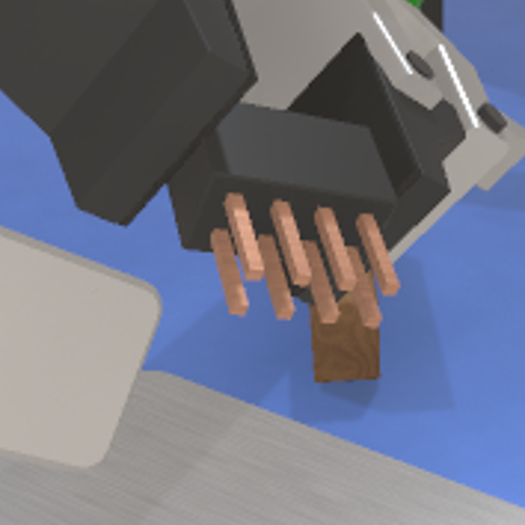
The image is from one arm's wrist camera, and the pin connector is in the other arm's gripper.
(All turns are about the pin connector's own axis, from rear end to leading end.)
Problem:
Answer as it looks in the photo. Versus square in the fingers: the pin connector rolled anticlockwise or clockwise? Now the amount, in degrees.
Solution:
Anticlockwise, 19.3 degrees
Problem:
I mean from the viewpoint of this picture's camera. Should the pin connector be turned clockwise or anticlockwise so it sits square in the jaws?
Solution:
Clockwise
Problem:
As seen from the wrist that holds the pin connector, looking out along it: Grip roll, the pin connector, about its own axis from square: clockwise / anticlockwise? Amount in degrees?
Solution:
Clockwise, 19.3 degrees
